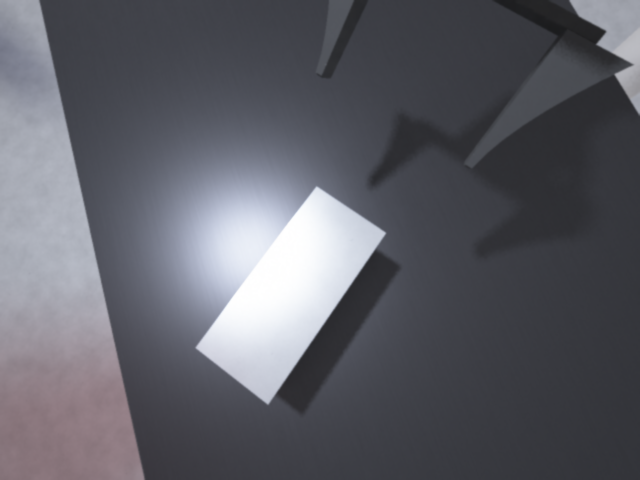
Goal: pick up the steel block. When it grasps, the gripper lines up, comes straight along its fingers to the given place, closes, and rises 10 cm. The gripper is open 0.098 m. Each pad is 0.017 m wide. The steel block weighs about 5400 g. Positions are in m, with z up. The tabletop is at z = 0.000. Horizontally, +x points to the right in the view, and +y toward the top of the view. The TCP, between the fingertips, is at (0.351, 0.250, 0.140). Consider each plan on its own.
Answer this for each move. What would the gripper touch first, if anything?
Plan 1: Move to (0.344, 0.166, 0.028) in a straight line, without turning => The steel block
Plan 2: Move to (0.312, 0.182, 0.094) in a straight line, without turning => Nothing
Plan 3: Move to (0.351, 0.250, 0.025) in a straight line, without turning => Nothing
